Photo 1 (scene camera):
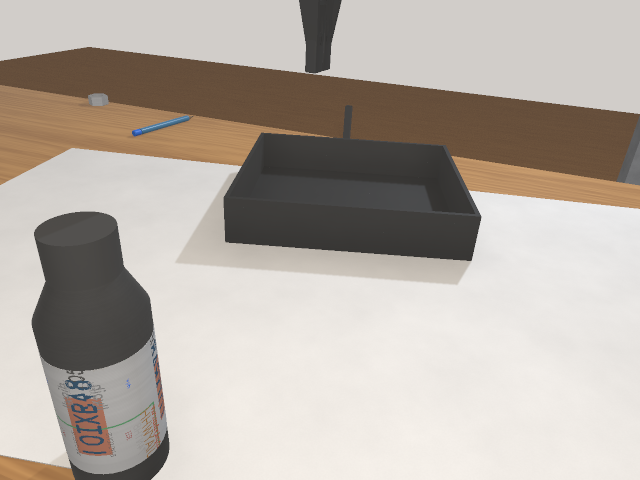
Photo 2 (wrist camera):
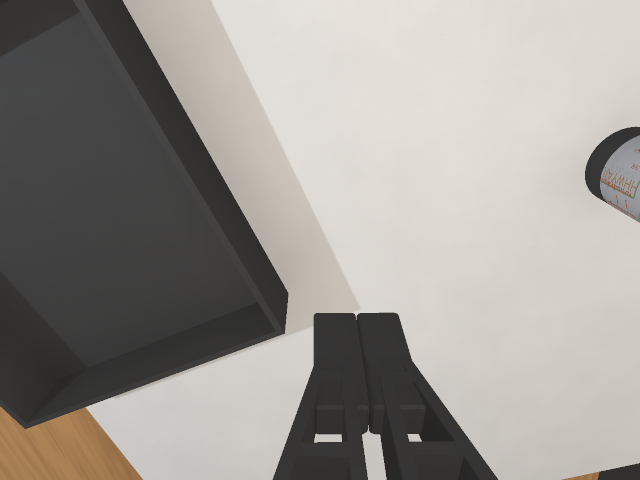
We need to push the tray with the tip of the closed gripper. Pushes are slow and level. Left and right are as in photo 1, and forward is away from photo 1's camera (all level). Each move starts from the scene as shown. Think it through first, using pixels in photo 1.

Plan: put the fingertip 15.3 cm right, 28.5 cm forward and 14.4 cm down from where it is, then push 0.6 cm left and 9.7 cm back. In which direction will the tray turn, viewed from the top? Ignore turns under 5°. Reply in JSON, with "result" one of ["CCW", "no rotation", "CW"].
Center of mass: (349, 195)
Path: (436, 156) to (448, 185)
Looking along the push, its line passes 10.5 cm left of the center of mass.
Pushing on the left turns it clockwise.
Answer: {"result": "CW"}

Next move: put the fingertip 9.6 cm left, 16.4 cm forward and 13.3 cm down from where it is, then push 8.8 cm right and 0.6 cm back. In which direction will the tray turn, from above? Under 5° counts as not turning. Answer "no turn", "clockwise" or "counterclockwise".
Center of mass: (349, 195)
Path: (216, 173) to (303, 179)
Looking along the push, its line passes 0.1 cm left of the center of mass.
That leaves almost no lever to turn it.
Answer: no turn

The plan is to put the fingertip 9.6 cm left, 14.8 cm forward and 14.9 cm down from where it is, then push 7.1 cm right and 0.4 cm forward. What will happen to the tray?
Center of mass: (349, 195)
Path: (214, 194) to (286, 196)
Looking along the push, its line passes 0.1 cm left of the center of mass.
That leaves almost no lever to turn it.
Answer: It slides along with almost no turn.

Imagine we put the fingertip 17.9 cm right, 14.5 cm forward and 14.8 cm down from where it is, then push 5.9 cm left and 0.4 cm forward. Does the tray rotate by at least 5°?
Center of mass: (349, 195)
Path: (489, 207) to (429, 203)
The line of the push goes through the center of mass.
That leaves almost no lever to turn it.
Answer: No

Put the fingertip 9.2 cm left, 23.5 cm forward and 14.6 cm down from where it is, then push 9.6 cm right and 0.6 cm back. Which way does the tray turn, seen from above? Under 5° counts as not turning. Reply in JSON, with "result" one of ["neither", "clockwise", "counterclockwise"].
Center of mass: (349, 195)
Path: (231, 161) to (315, 167)
Looking along the push, its line passes 7.2 cm left of the center of mass.
Pushing on the left turns it clockwise.
Answer: {"result": "clockwise"}

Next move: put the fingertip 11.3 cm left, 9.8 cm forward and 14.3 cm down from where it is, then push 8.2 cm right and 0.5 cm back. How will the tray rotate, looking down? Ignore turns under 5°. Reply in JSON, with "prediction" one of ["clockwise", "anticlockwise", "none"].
Center of mass: (349, 195)
Path: (184, 209) to (276, 216)
Looking along the push, its line passes 6.6 cm right of the center of mass.
Pushing on the right turns it counterclockwise.
Answer: {"prediction": "anticlockwise"}
